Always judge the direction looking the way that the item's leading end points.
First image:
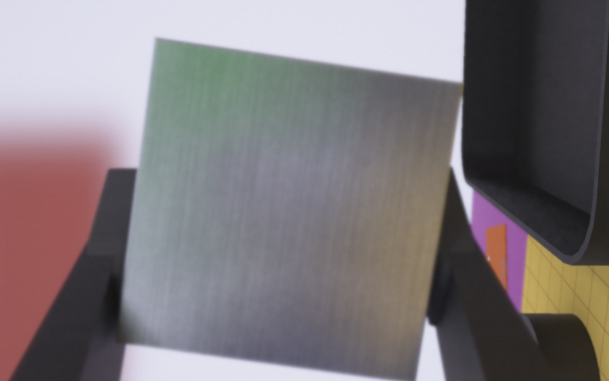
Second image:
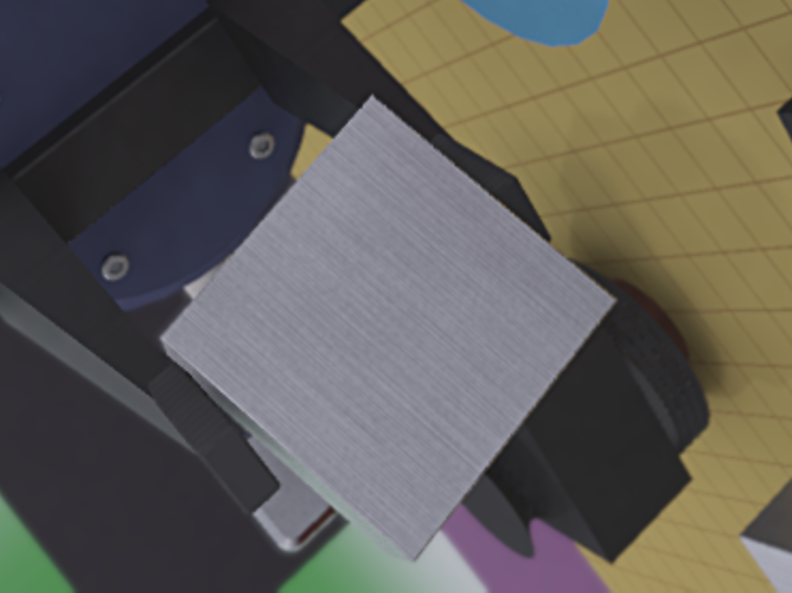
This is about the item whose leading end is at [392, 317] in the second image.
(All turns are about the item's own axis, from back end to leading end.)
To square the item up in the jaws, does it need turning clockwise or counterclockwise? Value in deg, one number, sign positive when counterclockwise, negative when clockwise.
+8.7
